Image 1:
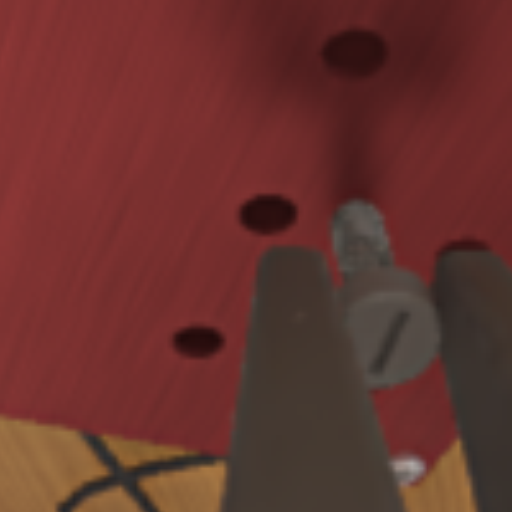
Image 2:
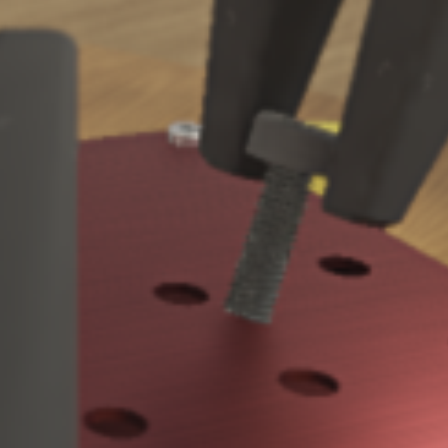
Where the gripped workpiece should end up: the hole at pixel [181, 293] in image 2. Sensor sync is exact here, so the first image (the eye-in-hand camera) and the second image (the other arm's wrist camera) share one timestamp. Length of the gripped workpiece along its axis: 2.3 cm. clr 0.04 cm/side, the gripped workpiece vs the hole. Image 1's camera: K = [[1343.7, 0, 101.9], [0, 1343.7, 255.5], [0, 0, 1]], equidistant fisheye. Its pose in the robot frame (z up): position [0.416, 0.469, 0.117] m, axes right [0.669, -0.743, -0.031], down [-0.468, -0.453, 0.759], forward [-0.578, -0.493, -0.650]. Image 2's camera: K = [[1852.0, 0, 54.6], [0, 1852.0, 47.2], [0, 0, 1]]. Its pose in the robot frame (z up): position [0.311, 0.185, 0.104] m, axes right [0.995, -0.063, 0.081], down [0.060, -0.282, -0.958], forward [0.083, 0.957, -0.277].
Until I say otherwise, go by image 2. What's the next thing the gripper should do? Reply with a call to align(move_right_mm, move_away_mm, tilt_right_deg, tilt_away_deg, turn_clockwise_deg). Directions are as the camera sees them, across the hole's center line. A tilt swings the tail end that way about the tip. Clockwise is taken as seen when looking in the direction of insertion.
align(-7.7, 5.9, -11, -14, 0)

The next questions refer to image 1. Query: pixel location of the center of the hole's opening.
(267, 214)

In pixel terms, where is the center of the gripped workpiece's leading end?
(354, 223)

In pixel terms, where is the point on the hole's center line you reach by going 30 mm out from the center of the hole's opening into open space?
(282, 444)

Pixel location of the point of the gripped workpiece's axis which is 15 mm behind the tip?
(375, 298)

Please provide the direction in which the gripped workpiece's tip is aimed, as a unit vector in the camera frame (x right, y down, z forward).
[0.02, -0.53, 0.85]

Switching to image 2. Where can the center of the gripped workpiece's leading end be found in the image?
(245, 314)

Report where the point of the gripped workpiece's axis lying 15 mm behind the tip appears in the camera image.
(286, 190)

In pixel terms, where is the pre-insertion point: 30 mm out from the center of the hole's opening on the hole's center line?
(207, 50)

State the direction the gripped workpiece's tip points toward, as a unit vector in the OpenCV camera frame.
[-0.30, 0.95, 0.06]

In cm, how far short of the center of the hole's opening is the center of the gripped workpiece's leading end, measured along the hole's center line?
0.10 cm

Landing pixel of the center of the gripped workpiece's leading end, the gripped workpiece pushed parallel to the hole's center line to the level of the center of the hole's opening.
(245, 322)

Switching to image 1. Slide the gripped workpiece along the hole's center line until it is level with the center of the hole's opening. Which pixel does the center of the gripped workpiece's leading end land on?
(354, 217)
